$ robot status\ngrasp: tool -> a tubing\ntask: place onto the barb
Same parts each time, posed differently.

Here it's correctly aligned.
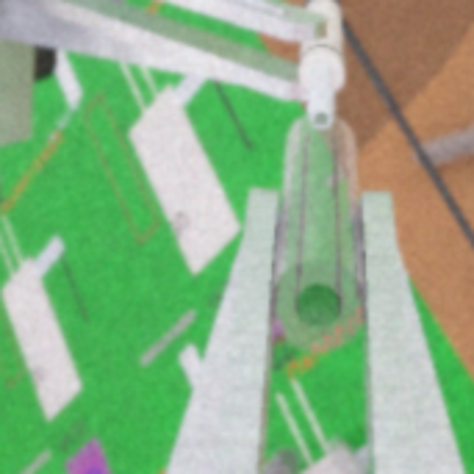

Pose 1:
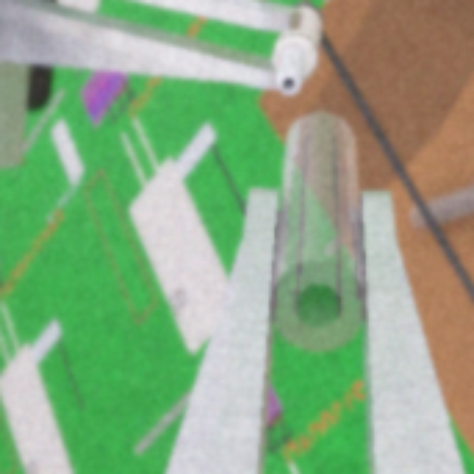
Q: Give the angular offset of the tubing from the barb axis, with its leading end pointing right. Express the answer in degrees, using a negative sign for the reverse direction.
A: -1
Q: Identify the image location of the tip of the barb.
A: (288, 84)
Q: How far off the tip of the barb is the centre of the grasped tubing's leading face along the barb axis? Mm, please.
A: Hard to tell from nearly end-on: about 5 to 24 mm. A side view would settle it.

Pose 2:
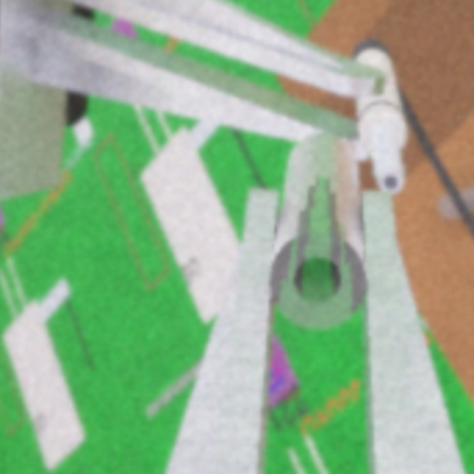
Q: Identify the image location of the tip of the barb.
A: (390, 182)
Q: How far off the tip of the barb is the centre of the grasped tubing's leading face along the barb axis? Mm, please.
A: 4 mm
